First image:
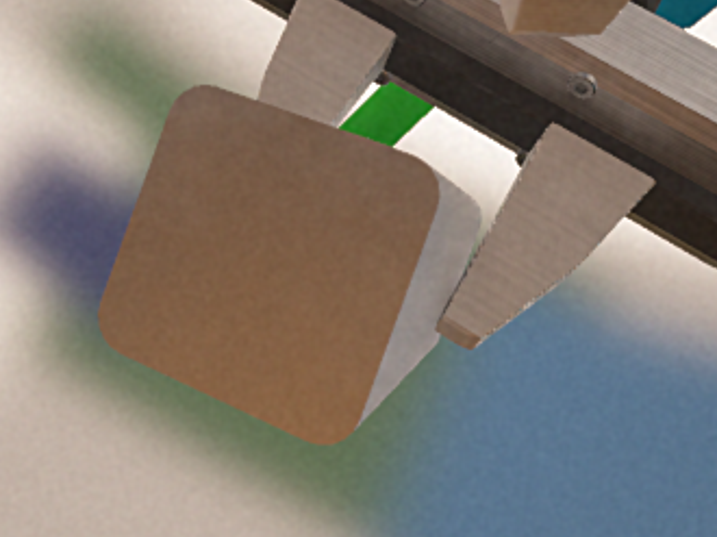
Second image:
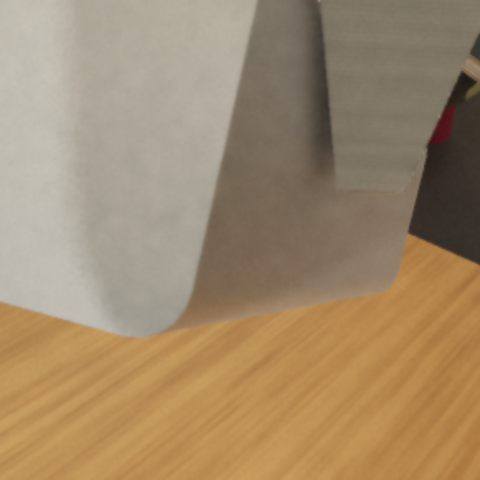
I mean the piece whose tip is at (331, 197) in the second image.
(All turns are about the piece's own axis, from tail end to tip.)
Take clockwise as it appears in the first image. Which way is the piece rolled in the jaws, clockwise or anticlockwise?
Anticlockwise
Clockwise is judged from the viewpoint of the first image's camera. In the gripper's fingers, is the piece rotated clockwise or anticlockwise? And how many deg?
11° anticlockwise
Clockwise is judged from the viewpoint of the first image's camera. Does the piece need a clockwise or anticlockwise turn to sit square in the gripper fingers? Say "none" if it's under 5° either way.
Clockwise
